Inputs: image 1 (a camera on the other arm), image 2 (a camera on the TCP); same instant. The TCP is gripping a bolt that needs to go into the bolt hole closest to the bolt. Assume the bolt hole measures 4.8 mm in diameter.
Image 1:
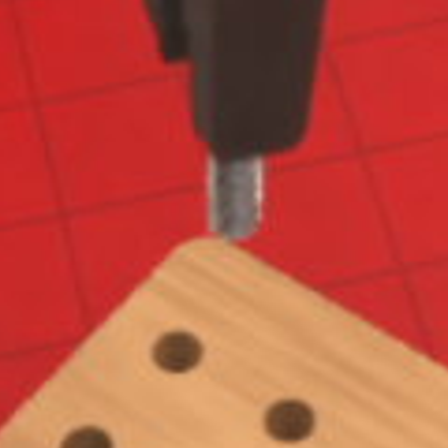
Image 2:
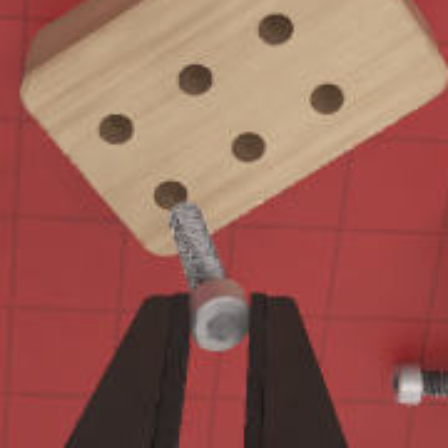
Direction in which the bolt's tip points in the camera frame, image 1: [-0.10, 0.30, 0.95]
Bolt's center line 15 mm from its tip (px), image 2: (211, 294)
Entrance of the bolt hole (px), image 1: (289, 420)
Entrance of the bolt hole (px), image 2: (195, 79)
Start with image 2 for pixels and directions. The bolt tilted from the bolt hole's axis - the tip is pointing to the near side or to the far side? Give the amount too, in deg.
3° to the far side
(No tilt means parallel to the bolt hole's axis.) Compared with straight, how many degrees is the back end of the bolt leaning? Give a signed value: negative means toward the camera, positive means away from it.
-3°
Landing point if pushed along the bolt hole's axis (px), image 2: (184, 99)
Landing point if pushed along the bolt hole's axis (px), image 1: (254, 416)
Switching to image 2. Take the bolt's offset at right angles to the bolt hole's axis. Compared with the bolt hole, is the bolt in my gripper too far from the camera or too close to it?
It's too far from the camera.
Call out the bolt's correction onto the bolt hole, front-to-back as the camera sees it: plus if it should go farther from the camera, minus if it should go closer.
-2.8 mm
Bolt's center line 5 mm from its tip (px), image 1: (234, 181)
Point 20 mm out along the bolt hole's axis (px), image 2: (197, 163)
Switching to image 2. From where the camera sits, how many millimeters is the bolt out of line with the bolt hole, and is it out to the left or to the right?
1.5 mm, to the left
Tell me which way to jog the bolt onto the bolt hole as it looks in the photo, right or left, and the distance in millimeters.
Right, 1.5 millimeters
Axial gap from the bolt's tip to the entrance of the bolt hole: 26.3 mm
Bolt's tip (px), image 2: (185, 216)
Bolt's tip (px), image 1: (232, 219)
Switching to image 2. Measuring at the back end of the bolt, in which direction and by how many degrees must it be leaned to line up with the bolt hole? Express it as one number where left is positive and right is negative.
+10°
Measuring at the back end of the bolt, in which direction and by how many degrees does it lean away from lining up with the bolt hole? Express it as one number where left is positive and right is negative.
-10°
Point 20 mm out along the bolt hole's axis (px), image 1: (278, 277)
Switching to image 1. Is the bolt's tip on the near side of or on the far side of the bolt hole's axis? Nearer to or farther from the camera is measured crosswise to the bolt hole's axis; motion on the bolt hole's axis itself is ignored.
Far side
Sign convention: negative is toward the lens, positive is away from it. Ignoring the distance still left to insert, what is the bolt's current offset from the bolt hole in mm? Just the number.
0.8
